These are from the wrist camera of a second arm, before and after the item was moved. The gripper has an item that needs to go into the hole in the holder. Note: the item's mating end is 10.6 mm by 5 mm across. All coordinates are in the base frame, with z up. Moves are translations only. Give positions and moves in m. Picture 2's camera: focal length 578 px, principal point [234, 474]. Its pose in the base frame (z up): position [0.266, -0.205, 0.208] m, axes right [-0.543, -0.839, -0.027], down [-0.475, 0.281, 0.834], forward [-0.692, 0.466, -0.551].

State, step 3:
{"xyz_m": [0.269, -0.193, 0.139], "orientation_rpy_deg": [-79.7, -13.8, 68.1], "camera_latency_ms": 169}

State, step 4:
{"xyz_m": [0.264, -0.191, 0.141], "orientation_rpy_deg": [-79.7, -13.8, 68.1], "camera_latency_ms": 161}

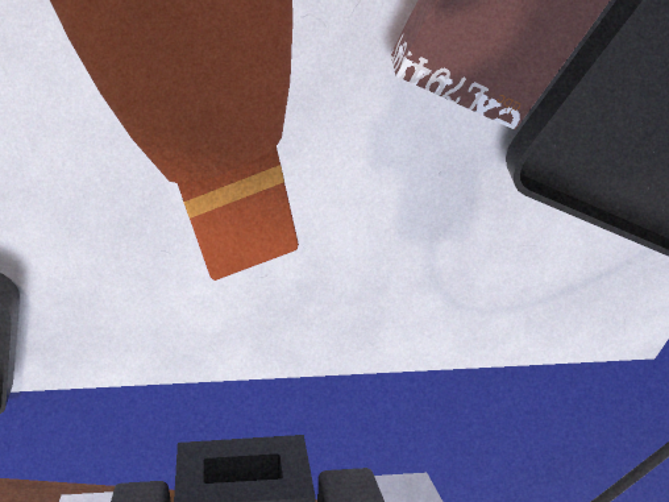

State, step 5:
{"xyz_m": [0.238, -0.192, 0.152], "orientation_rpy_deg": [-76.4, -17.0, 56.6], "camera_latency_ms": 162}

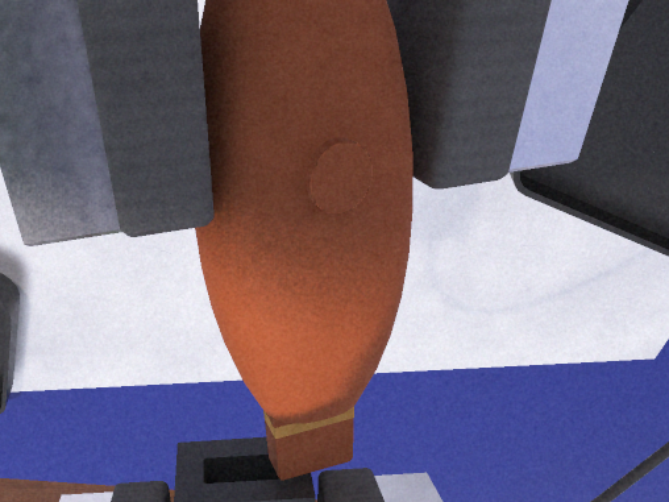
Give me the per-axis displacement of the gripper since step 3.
[-0.031, 0.001, 0.013]
